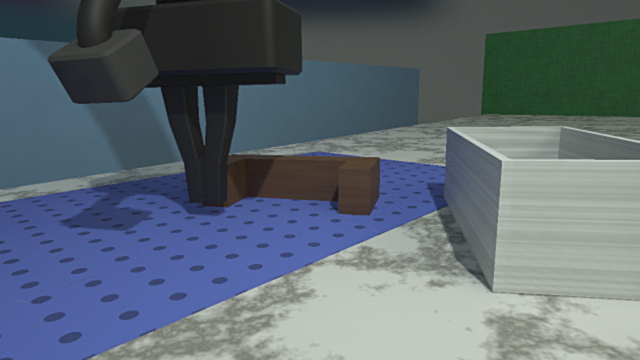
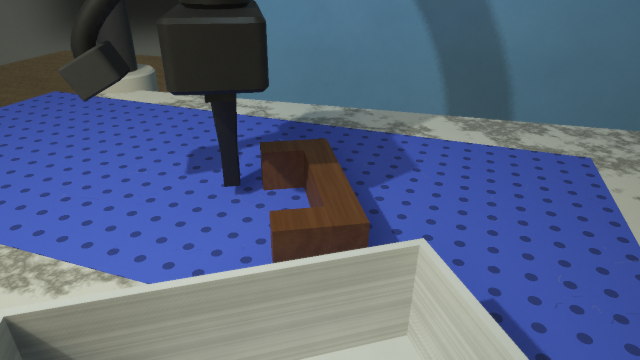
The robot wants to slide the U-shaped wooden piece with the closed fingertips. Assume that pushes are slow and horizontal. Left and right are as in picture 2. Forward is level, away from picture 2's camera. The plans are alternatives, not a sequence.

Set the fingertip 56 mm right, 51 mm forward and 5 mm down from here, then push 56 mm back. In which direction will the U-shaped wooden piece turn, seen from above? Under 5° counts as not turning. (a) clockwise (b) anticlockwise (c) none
c

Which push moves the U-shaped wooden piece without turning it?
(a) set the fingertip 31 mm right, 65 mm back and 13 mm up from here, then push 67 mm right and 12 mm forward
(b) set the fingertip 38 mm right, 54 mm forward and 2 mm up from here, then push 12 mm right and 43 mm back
(b)

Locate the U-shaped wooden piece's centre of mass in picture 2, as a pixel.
(315, 195)

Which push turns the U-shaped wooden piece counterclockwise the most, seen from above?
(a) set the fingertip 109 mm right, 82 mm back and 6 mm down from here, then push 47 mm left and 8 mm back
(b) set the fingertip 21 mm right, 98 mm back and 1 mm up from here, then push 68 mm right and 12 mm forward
(b)

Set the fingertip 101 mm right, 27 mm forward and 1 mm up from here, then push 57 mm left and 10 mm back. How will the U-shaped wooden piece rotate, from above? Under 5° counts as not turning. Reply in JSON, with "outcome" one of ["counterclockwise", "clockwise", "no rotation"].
{"outcome": "counterclockwise"}

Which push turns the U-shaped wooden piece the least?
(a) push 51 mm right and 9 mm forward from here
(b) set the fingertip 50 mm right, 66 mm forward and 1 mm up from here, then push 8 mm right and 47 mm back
(b)

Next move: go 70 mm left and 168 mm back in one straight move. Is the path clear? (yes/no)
yes

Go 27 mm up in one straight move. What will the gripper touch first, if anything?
Nothing

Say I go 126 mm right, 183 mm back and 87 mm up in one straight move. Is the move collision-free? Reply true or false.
true
